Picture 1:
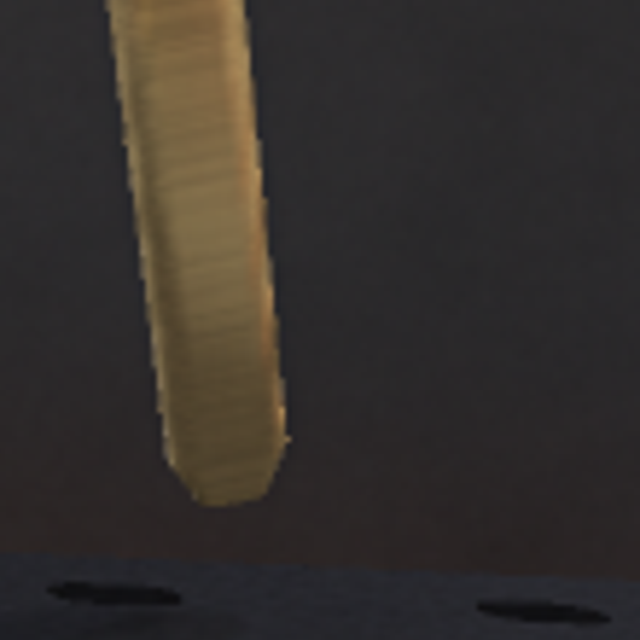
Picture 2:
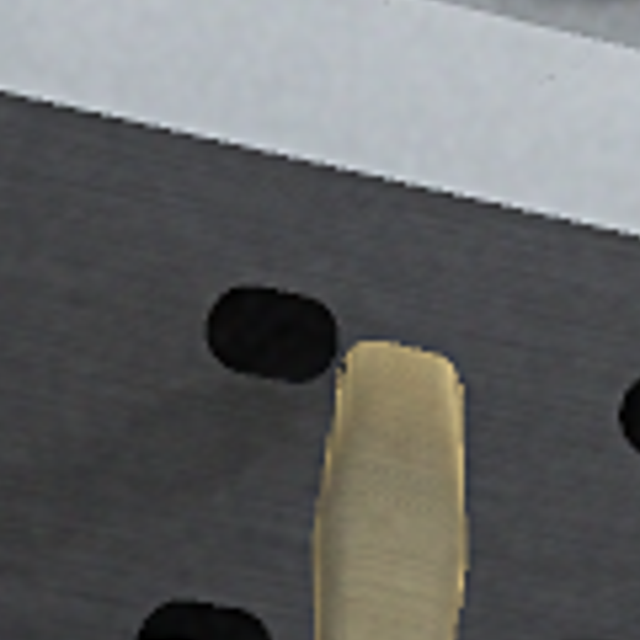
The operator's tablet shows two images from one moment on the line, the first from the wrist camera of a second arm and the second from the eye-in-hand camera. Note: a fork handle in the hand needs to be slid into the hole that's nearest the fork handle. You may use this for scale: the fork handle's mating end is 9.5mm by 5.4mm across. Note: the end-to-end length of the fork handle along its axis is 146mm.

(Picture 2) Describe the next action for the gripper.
Tilt the fork handle's back end 11° up in the image and 15° farther from the camera, pivoting on its leading end. Shift the fork handle 8.6 mm closer to the camera. Then guide it straight in.
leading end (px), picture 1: x=232, y=495
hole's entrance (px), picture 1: x=115, y=594
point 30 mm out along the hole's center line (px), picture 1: x=153, y=213
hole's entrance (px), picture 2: x=272, y=334
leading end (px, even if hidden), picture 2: x=400, y=370
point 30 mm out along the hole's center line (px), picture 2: x=377, y=361
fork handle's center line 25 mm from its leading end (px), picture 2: x=396, y=442
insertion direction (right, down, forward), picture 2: [-0.30, 0.12, 0.95]
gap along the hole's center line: 8.7 mm
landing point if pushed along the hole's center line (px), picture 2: x=369, y=362
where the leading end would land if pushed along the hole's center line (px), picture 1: x=219, y=600
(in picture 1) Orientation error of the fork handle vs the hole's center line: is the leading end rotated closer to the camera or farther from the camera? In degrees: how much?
15° farther
